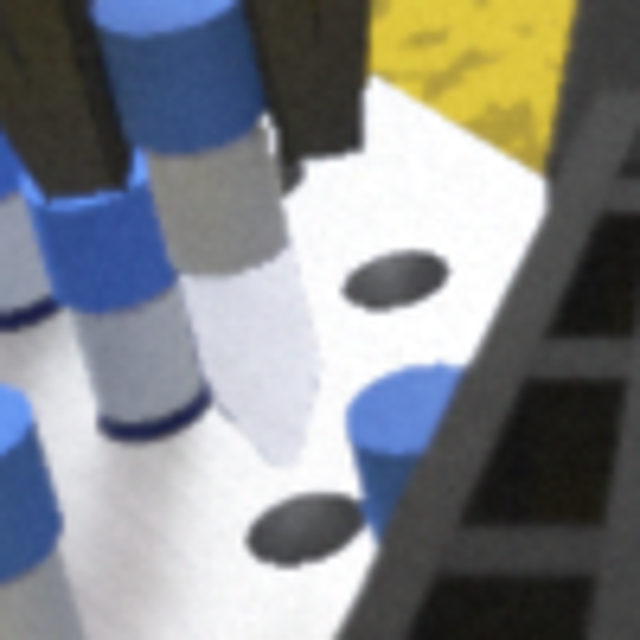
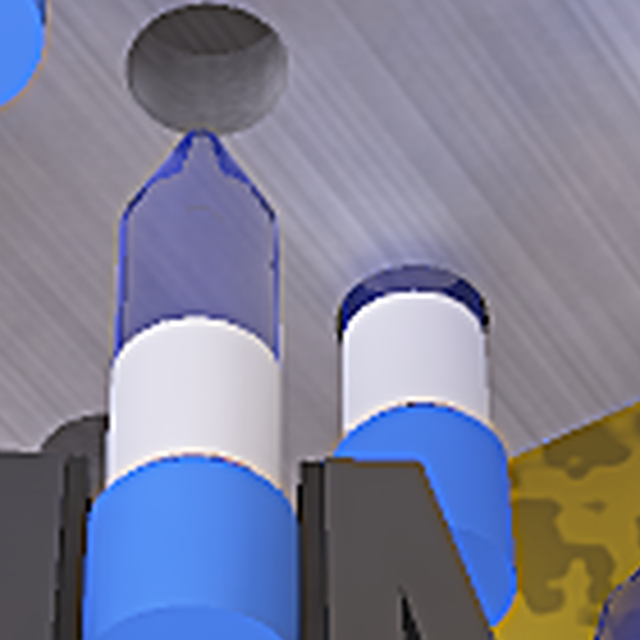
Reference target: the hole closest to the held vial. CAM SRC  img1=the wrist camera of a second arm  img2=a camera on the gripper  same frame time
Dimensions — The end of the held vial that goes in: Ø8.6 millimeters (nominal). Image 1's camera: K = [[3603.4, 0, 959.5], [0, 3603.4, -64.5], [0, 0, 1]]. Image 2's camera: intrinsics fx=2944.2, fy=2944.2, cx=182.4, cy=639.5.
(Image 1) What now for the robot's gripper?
It's lined up and straight, so push it straight in.

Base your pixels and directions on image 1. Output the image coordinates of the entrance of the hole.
(306, 528)

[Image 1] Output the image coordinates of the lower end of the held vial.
(285, 462)

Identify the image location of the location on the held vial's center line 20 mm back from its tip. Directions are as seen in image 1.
(228, 236)

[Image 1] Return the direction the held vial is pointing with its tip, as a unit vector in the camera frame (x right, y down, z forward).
[0.11, 0.87, 0.48]

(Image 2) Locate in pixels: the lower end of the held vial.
(201, 144)

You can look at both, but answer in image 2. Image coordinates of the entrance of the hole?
(207, 71)

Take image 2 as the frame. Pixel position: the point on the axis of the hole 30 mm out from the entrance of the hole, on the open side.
(199, 438)

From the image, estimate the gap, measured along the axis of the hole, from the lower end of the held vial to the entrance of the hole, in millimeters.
6

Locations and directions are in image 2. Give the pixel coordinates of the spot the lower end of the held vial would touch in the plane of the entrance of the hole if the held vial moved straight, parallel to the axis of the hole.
(202, 74)

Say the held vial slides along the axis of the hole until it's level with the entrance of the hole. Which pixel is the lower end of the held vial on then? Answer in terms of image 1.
(302, 530)

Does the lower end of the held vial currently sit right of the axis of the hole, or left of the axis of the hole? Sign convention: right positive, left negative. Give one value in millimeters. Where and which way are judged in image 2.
0

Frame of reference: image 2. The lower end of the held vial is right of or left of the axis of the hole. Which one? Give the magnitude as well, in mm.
0 mm
